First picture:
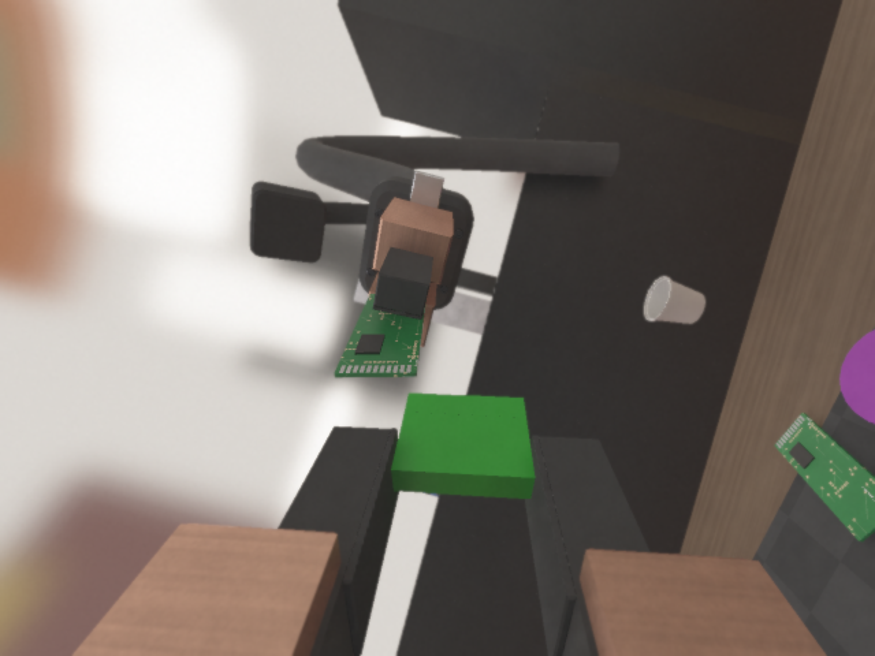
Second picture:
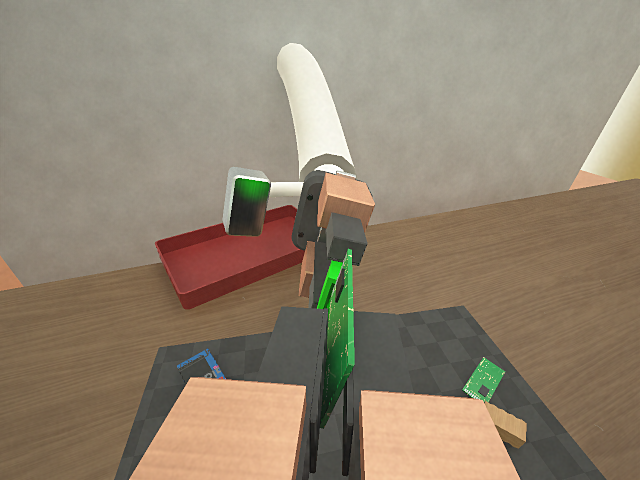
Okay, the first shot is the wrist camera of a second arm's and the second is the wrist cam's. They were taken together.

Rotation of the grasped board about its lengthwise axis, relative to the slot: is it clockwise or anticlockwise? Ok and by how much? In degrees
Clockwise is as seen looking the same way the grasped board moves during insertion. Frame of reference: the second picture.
clockwise, 1 degree
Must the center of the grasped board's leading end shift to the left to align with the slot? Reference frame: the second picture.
yes
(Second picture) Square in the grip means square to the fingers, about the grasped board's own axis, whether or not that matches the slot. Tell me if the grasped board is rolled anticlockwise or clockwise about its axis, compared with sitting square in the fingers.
clockwise
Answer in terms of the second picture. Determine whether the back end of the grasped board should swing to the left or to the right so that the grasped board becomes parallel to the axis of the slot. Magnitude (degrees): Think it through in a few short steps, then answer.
Tip at (340, 273)
50 mm back along its center line: (336, 371)
If it were straight, that would be at (323, 375)
The difference has a component of 11.6 px to the right
At about 3.75 px/mm, that's 11.6 / 3.75 = 3.1 mm
Its back end leans asin(3.1 / 50) = 4° that way, so its tip points to the left
=> left, 4 degrees
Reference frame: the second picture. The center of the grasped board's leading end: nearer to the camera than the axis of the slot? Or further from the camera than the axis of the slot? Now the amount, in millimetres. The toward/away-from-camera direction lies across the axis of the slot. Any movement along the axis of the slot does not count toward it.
nearer, 26.7 mm
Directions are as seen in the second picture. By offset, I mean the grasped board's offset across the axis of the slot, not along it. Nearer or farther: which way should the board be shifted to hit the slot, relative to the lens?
Farther
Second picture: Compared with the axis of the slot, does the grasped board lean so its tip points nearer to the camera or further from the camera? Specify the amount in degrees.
further, 3 degrees
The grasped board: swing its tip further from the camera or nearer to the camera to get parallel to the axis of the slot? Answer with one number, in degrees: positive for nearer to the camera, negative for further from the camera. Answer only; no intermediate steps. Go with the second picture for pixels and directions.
3
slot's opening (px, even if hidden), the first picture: (465, 405)
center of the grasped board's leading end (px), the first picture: (375, 375)
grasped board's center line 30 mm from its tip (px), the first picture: (389, 326)
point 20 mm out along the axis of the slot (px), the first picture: (467, 360)
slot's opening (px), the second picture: (327, 302)
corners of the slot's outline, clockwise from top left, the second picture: (331, 282), (335, 284), (323, 320), (319, 318)
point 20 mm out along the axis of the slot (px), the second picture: (321, 331)
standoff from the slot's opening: 11.3 mm
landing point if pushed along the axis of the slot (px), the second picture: (343, 259)
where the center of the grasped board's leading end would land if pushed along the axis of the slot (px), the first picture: (365, 402)
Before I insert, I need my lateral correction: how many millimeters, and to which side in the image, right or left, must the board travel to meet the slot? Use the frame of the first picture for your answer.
26.4 mm, right
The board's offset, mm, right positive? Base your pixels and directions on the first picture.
-26.4 mm
